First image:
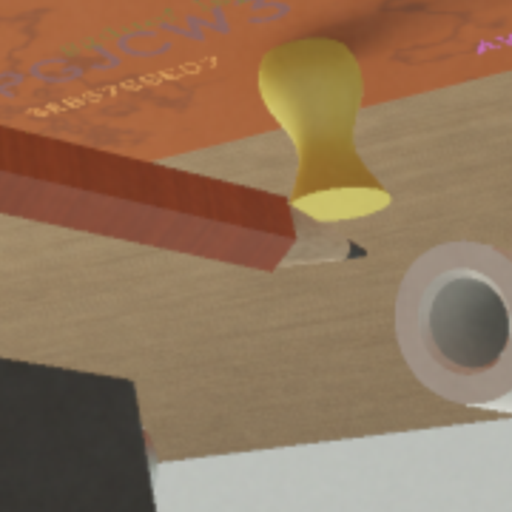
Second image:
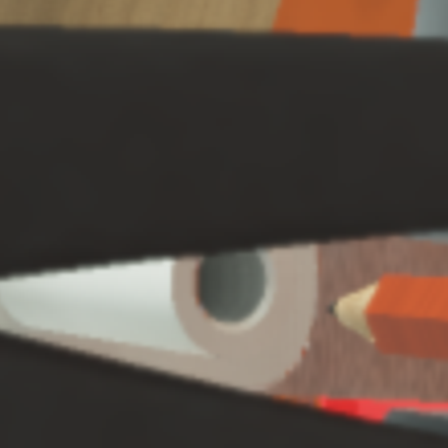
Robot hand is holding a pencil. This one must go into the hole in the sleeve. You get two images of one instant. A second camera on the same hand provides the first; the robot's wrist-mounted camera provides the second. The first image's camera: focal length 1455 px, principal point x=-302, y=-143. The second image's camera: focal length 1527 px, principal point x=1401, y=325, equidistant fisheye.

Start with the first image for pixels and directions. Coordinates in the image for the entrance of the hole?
x=463, y=321

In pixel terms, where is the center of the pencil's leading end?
x=363, y=253

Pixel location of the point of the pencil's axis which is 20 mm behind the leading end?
x=197, y=214

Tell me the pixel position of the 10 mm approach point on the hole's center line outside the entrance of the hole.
x=389, y=305

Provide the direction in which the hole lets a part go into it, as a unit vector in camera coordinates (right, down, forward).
[0.87, 0.27, 0.40]

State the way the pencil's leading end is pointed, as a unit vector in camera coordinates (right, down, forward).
[0.87, 0.27, 0.40]

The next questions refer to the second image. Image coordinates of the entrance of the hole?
x=234, y=282

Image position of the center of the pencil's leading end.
x=330, y=309

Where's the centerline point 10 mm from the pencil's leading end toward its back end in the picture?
x=384, y=313

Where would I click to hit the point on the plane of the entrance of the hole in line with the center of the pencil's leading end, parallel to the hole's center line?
x=263, y=303

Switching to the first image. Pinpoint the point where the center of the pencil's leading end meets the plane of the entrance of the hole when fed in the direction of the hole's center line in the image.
x=469, y=277

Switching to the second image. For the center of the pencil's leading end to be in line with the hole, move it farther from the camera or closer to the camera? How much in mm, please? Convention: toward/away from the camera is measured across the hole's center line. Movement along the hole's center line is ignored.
3.5 mm closer

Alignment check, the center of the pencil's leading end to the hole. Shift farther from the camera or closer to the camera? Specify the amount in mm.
3.5 mm closer

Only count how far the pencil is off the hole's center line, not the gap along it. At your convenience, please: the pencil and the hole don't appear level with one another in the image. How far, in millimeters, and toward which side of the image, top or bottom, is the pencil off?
Toward the bottom, 1.8 mm

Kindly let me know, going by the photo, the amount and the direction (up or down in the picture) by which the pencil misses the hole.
Down, 1.8 mm

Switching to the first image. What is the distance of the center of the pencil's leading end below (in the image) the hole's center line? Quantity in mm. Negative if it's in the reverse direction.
-4.0
